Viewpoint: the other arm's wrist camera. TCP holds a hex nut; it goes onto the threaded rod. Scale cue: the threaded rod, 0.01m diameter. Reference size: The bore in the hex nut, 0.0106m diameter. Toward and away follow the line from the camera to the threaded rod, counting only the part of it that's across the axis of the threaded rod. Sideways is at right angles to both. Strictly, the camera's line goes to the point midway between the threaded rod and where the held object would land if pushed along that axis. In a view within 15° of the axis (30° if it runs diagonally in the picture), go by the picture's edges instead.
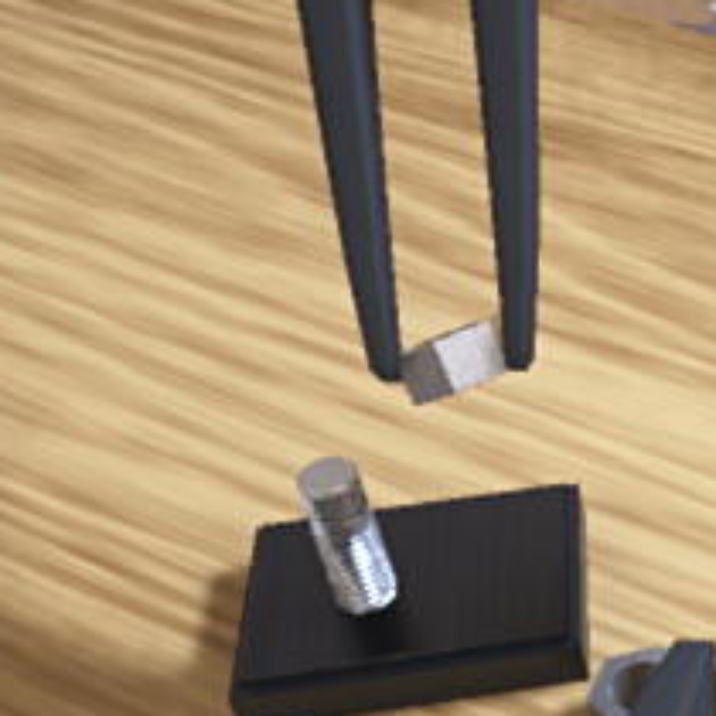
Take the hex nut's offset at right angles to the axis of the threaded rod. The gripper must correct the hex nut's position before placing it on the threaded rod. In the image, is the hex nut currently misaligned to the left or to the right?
To the right
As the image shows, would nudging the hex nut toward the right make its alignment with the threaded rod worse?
Yes
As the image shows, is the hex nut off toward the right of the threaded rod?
Yes
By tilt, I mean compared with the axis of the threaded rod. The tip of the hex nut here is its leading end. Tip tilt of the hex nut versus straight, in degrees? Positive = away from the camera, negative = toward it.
-33°
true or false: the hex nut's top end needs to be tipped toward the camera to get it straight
true
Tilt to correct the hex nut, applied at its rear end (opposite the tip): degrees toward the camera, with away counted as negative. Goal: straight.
33°
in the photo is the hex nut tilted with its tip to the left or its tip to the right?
right
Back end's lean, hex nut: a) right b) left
b
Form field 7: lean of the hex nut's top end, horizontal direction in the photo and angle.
Left, 7°
